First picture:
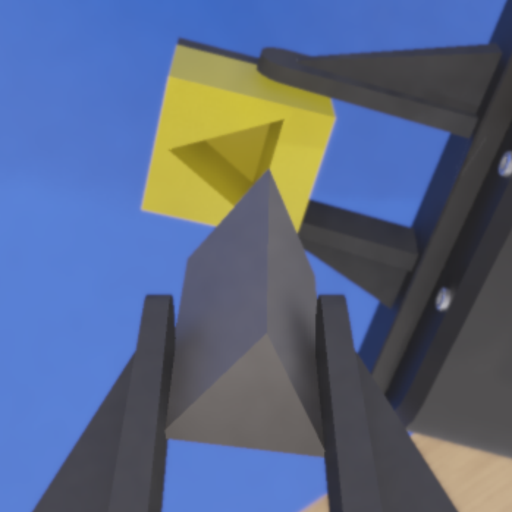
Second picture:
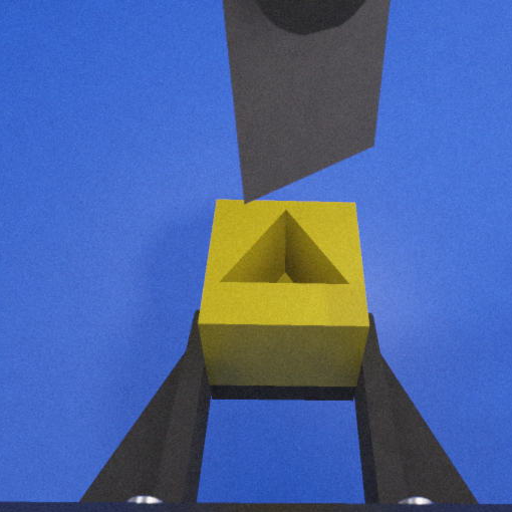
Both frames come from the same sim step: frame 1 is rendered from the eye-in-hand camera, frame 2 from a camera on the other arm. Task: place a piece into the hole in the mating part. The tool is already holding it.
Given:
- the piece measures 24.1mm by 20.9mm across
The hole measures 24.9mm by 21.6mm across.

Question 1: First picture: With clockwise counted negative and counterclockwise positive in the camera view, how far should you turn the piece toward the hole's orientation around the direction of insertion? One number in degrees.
-36°
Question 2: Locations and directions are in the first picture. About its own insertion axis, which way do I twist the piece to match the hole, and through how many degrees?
Clockwise, through 36 degrees.
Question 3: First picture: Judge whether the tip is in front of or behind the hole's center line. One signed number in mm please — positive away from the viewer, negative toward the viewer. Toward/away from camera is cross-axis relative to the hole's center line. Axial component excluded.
1.3
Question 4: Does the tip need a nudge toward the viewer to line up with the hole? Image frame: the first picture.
yes
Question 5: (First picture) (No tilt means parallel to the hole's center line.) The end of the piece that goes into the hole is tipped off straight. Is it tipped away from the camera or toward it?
toward
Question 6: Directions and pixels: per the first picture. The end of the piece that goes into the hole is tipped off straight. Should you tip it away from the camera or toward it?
away
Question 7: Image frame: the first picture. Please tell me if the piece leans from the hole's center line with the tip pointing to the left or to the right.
right
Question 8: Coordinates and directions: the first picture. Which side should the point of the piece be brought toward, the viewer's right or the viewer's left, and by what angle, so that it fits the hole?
The viewer's left, 2°
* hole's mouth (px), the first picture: (235, 165)
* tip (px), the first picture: (257, 236)
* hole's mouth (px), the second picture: (285, 256)
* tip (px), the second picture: (285, 152)
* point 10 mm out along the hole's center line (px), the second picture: (285, 217)
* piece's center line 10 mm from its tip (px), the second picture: (283, 90)
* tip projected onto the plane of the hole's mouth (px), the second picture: (284, 272)
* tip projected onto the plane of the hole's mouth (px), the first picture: (255, 171)
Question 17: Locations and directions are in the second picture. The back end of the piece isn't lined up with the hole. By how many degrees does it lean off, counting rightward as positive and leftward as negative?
-2°
